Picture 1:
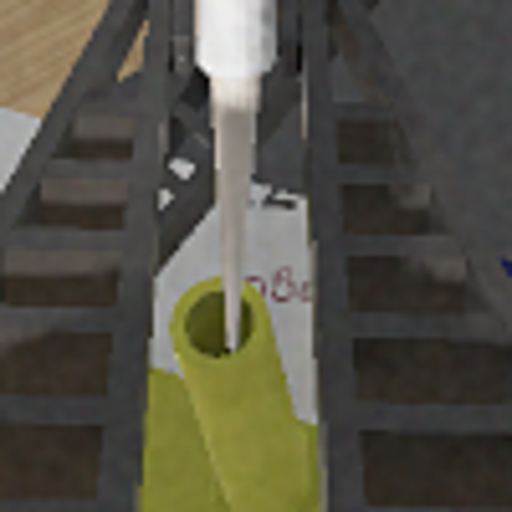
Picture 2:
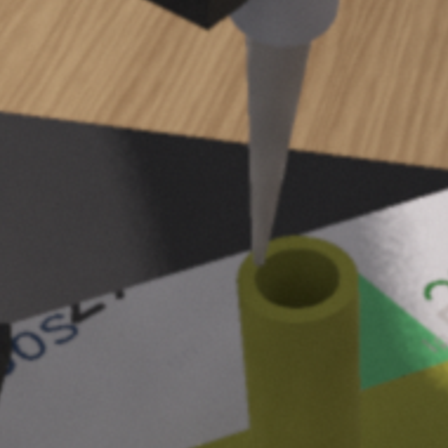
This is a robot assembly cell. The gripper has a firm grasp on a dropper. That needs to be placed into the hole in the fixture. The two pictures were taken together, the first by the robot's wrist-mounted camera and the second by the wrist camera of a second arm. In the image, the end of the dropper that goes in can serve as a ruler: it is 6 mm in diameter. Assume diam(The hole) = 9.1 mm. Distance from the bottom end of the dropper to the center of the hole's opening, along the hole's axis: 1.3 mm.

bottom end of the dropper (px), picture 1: (232, 346)
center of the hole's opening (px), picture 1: (219, 323)
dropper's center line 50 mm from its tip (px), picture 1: (236, 11)
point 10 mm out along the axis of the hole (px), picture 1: (207, 282)
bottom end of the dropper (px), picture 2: (258, 260)
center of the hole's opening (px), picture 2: (297, 277)
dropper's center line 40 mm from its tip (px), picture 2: (279, 32)
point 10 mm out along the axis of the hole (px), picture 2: (293, 207)
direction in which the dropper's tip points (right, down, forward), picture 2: [-0.02, 0.57, 0.82]
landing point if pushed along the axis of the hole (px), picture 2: (259, 269)
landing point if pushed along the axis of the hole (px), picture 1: (233, 351)
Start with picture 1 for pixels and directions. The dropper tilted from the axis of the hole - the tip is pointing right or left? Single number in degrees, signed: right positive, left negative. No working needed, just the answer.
-13
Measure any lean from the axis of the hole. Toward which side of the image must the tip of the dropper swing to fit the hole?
Right
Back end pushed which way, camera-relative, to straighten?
Toward the camera.
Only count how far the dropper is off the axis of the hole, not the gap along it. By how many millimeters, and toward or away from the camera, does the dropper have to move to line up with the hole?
4.2 mm away from the camera.
